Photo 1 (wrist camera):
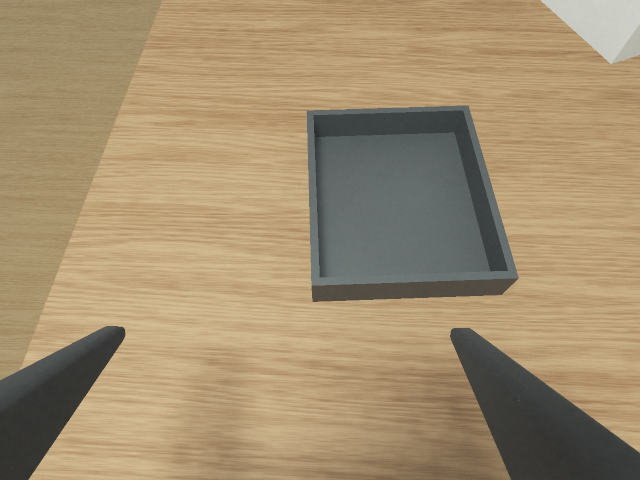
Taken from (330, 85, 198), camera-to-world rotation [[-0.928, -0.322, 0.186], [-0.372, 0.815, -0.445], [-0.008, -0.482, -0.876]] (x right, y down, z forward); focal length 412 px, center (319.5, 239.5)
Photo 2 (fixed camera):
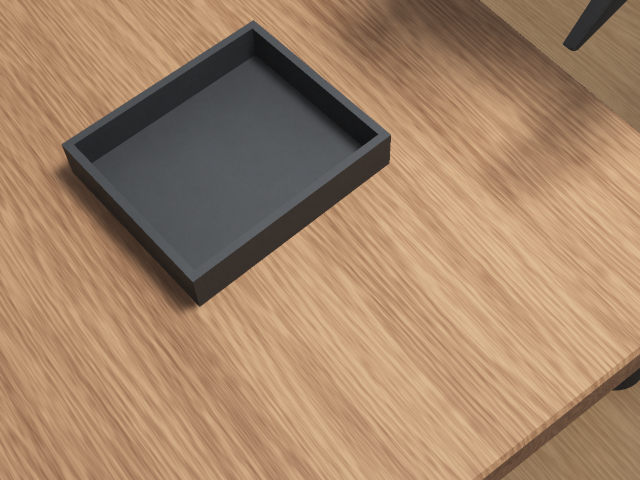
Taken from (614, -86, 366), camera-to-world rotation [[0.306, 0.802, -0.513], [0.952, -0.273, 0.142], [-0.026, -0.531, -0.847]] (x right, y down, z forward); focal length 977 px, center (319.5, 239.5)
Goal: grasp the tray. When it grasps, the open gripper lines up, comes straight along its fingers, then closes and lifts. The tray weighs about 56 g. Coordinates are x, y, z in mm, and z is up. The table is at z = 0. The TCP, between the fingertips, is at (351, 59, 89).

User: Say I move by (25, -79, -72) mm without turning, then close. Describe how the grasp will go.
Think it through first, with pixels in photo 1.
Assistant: Open fingertips: (232, 216) and (401, 216)
Their height above the table: 17 mm
Way in: clear.
The fingers overlap it by 9 mm from their tips.
Width at the pads: 3 mm
Once gripped, the pads press on it head-on.
Weight: about 56 g
Center of mass: (395, 200)
The pads can hold that.
Answer: It's held firmly, and lifts cleanly.
